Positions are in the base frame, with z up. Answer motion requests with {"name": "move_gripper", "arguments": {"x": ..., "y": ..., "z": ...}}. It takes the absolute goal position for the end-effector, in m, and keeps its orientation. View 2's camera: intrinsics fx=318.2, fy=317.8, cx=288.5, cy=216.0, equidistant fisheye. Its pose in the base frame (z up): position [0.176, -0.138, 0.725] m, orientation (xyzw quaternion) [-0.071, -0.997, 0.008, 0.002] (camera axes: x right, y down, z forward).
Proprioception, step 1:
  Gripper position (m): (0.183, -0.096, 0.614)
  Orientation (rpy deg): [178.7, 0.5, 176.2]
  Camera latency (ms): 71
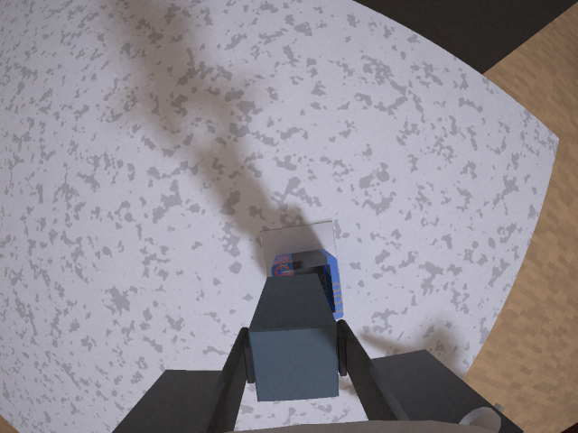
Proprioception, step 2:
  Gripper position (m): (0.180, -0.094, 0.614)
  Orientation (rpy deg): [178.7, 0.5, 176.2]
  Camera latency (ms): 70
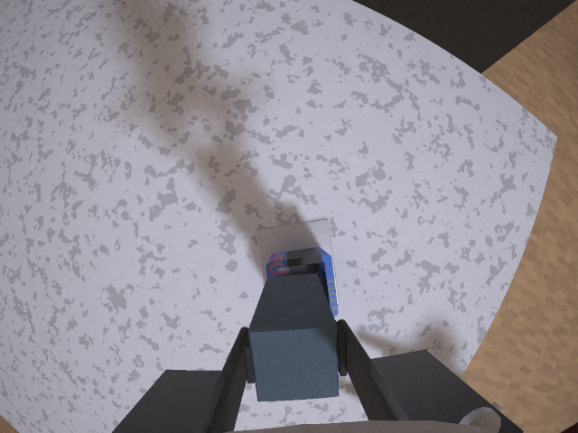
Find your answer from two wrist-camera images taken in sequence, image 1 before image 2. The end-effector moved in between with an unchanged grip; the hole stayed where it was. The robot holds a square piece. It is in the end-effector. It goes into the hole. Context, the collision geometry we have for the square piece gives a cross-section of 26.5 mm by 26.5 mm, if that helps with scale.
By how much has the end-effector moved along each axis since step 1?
(-0.003, 0.002, 0.000)

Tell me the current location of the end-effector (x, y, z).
(0.180, -0.094, 0.614)

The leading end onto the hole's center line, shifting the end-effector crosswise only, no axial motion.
{"name": "move_gripper", "arguments": {"x": 0.174, "y": -0.094, "z": 0.614}}
